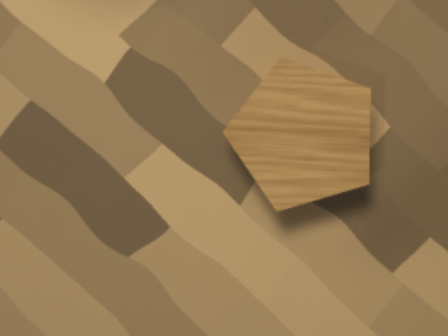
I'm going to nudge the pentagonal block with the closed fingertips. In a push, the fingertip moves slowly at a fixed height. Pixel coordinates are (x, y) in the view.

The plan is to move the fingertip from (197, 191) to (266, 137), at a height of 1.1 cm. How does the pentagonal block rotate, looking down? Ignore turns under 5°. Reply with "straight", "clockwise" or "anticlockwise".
clockwise
